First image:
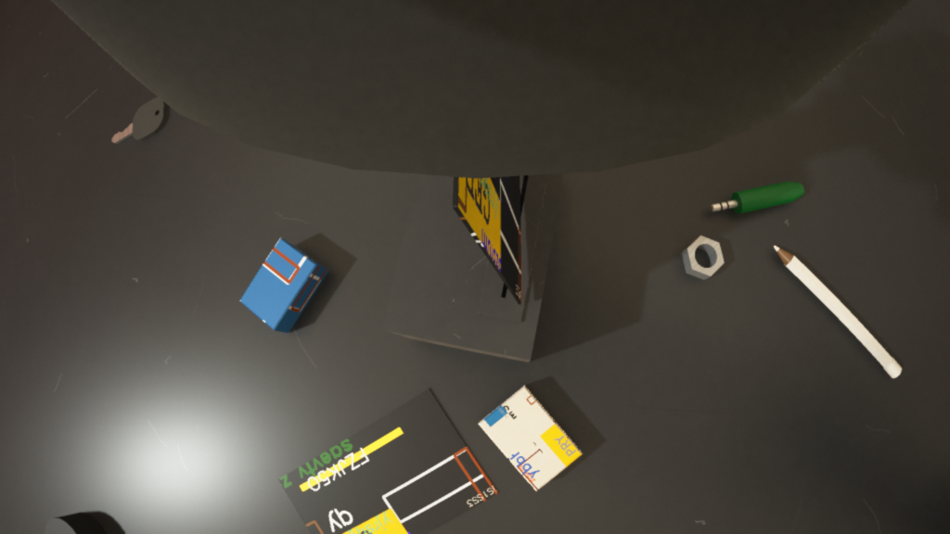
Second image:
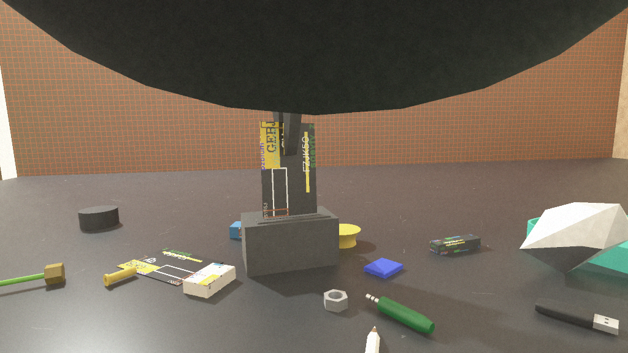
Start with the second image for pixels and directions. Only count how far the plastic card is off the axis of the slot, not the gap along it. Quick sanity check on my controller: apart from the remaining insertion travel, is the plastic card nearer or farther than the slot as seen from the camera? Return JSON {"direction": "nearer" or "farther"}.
{"direction": "nearer"}
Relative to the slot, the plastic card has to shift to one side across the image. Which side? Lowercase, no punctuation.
right
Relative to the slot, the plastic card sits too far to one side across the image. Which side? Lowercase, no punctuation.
left
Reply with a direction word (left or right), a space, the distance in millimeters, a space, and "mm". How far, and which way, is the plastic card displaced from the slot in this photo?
left 2 mm
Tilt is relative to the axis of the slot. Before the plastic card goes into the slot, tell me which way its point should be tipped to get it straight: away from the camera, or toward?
Away
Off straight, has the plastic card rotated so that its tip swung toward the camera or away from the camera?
Toward the camera
